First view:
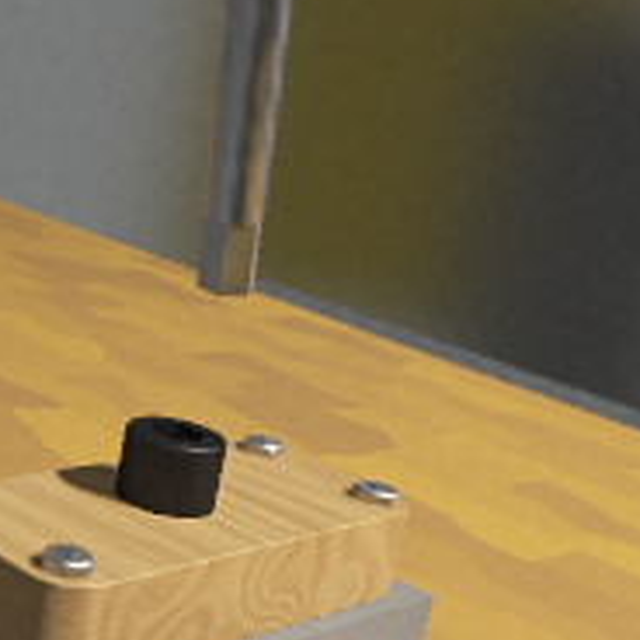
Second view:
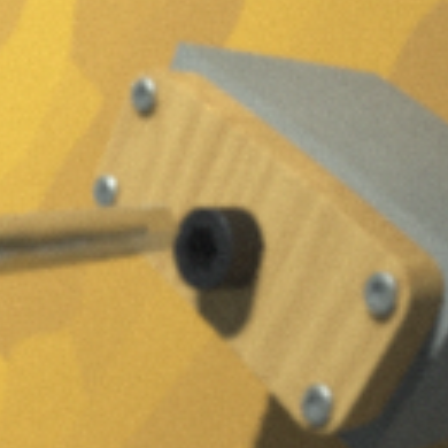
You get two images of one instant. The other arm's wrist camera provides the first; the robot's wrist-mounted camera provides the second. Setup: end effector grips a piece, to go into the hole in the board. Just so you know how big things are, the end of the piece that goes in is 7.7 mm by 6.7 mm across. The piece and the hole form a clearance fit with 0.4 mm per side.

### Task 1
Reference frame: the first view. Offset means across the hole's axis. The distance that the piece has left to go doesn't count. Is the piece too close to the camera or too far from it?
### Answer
Too close
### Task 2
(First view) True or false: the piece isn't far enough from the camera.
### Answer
True
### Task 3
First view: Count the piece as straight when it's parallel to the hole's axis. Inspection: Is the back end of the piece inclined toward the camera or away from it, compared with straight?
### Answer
The back end is inclined 10° toward the camera.
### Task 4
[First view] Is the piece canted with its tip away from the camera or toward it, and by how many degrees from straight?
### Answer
Tip away from the camera, 10°
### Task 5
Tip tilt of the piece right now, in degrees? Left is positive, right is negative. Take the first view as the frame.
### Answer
-4°
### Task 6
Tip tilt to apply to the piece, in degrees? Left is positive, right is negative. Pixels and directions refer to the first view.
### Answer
+4°
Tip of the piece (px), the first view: (224, 289)
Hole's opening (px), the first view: (176, 431)
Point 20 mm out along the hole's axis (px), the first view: (202, 296)
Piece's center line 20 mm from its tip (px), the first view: (242, 138)
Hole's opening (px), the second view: (200, 248)
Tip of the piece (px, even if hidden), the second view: (160, 227)
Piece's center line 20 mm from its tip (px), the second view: (90, 235)
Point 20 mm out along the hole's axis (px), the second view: (126, 250)
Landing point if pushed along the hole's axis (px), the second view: (246, 226)
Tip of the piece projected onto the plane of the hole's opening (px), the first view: (191, 458)
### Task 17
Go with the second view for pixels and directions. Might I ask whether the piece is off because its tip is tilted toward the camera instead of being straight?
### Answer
No
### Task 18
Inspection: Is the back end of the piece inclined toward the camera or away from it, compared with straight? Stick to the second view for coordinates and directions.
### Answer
The back end is inclined 11° toward the camera.
